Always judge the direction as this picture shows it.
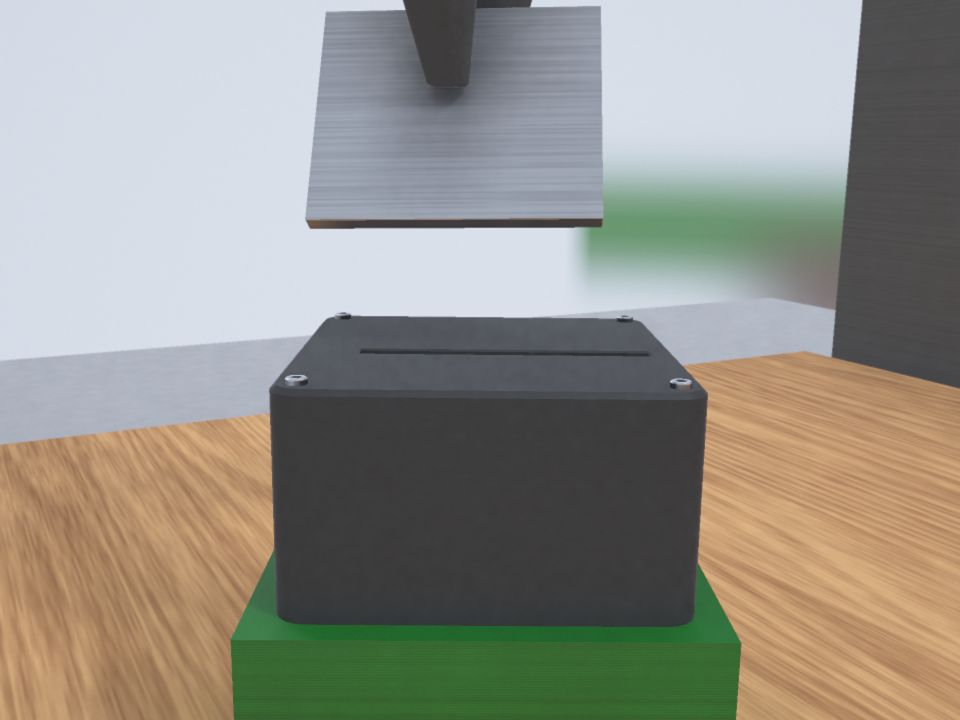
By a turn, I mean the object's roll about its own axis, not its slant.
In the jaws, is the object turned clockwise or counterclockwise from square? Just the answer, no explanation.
clockwise
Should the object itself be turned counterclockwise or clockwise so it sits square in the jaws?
counterclockwise
